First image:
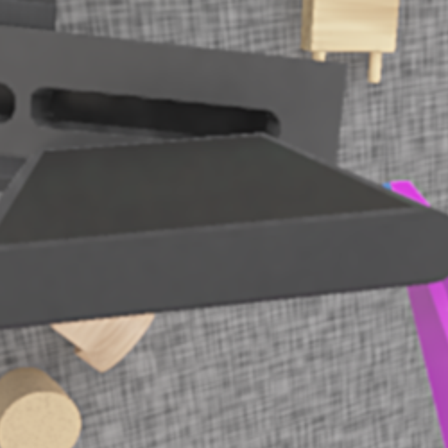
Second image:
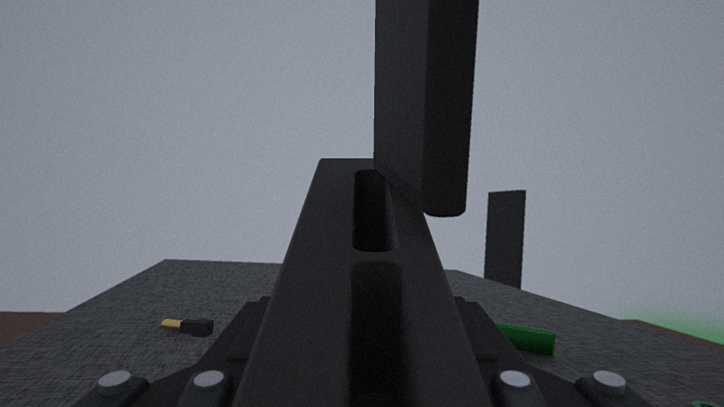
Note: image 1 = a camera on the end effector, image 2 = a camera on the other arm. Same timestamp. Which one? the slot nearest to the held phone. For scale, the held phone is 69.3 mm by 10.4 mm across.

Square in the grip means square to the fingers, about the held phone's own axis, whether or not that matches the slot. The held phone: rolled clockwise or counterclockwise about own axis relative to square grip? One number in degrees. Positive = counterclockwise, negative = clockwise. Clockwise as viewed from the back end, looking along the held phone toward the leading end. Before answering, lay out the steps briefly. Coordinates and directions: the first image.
Across its leading end, its midline runs from (32, 169) to (271, 150)
Square in the fingers, that would run from (32, 169) to (271, 150)
So it's rolled about 0°
Answer: 0
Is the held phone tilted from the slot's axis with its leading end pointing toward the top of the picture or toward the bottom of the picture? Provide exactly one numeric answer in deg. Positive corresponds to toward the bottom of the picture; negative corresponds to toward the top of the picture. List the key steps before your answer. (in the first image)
Leading end at (154, 159)
50 mm back along its center line: (168, 184)
If it were straight, that would be at (146, 180)
The difference has a component of 3.5 px toward the bottom of the picture
At about 4.45 px/mm, that's 3.5 / 4.45 = 0.8 mm
Its back end leans asin(0.8 / 50) = 1° that way, so its leading end points toward the top of the picture
Answer: -1
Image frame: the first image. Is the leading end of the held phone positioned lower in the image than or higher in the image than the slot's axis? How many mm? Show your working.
Leading end at (154, 159), slot at (156, 118)
Gap along the axis ≈ 4.3 mm
Pushed straight in, it lands at (155, 158)
Its miss has a component of 39.5 px toward the bottom of the picture
Scale that way ≈ 3.58 px/mm
Offset = 39.5 / 3.58 = 11.0 mm
Answer: 11.0 mm lower
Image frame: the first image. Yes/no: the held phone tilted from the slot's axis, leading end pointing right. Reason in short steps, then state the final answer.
Leading end at (154, 159)
50 mm back along its center line: (168, 184)
If it were straight, that would be at (146, 180)
The difference has a component of 21.7 px right
At about 4.47 px/mm, that's 21.7 / 4.47 = 4.9 mm
Its back end leans asin(4.9 / 50) = 6° that way, so its leading end points left
Answer: no
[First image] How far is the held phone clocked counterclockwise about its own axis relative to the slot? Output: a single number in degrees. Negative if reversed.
9
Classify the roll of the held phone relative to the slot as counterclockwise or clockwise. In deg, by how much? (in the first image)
9° counterclockwise
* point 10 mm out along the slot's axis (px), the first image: (155, 120)
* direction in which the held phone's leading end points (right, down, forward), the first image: [-0.19, -0.27, 0.94]
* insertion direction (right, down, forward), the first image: [-0.09, -0.26, 0.96]
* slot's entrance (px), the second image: (372, 200)
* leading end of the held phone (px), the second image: (409, 186)
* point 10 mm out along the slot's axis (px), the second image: (372, 168)
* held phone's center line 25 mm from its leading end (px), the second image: (412, 101)
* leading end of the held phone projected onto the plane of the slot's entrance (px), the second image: (408, 200)
